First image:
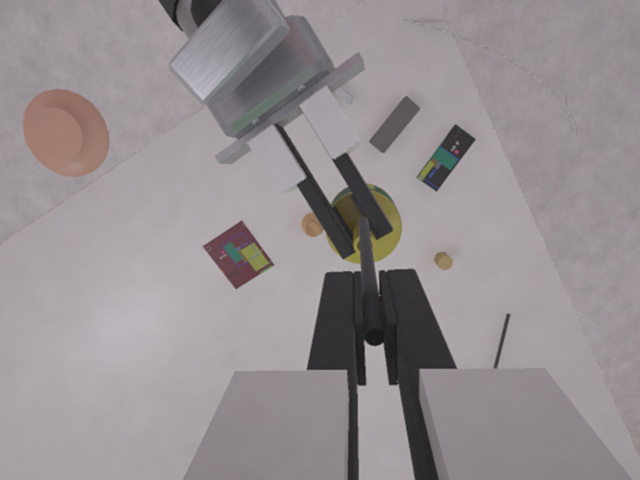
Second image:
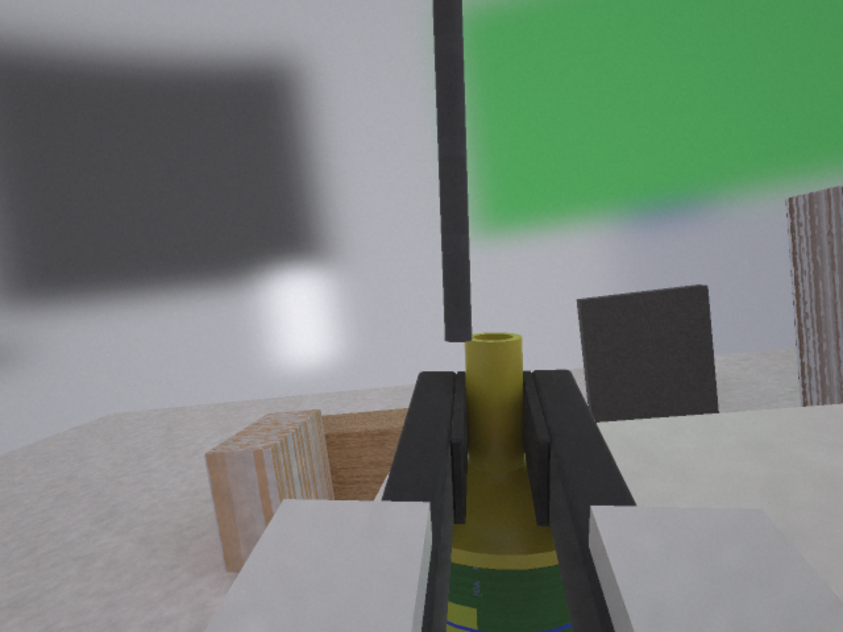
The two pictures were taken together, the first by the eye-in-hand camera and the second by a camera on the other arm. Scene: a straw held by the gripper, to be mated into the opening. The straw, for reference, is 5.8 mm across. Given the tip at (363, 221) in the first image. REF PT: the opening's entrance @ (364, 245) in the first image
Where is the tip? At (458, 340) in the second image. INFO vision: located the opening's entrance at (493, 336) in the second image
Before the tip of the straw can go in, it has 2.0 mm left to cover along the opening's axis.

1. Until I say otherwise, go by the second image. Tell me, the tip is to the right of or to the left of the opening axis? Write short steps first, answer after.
Tip at (458, 340), opening at (493, 336)
Gap along the axis ≈ 2.0 mm
Pushed straight in, it lands at (458, 349)
Its miss has a component of 34.4 px to the left
Scale that way ≈ 4.47 px/mm
Offset = 34.4 / 4.47 = 7.7 mm
Answer: left
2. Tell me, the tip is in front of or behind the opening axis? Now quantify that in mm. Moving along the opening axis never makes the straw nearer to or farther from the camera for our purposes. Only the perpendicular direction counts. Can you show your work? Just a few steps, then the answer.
The second image: tip at (458, 340), opening at (493, 336)
The first image: tip at (363, 221), opening at (364, 245)
Let g be the gap along the axis, d the offset away from the second image's camera, and s the offset to the right in the second image
s ≈ -7.7 mm
In the second image it looks -0.5 mm out along the axis: 0.99 g + 0.17 d + 0.01 s = -0.5
In the first image it looks -14.9 mm out along the axis: 0.32 g + 0.85 d + 0.43 s = -14.9
Solving: g = 2.0 mm, d = -14.4 mm
Answer: 14.4 mm in front
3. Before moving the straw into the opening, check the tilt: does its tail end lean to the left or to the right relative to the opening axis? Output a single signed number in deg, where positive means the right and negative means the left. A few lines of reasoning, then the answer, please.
Tip at (458, 340)
50 mm back along its center line: (450, 91)
If it were straight, that would be at (450, 91)
The difference has a component of 0.0 px to the right
At about 5.06 px/mm, that's 0.0 / 5.06 = 0.0 mm
Its tail end leans asin(0.0 / 50) = 0° that way
Answer: 0
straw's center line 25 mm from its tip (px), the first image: (364, 233)
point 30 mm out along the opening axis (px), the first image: (366, 263)
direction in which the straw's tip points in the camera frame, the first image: [0.09, -0.31, 0.95]
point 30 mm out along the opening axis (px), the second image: (489, 209)
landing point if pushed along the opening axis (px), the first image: (363, 220)
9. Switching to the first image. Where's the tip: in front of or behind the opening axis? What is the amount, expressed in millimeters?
16.4 mm in front
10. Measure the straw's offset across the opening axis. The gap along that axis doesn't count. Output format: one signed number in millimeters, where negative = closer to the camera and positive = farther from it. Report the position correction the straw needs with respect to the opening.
16.4
